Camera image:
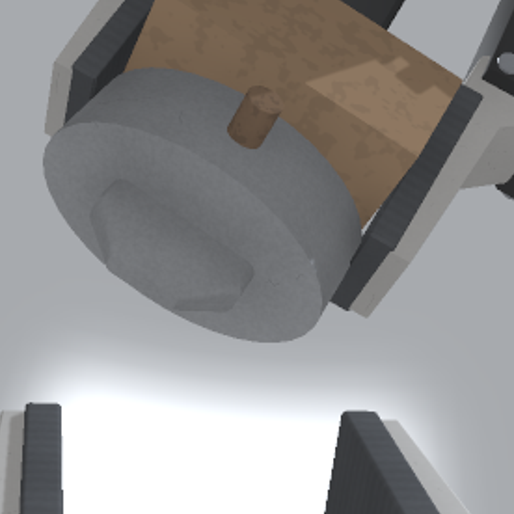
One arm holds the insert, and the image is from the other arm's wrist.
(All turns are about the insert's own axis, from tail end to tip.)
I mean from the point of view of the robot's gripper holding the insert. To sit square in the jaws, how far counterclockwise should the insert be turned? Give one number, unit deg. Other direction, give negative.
-4
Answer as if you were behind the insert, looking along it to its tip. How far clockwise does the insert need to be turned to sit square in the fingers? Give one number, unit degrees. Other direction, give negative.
+4
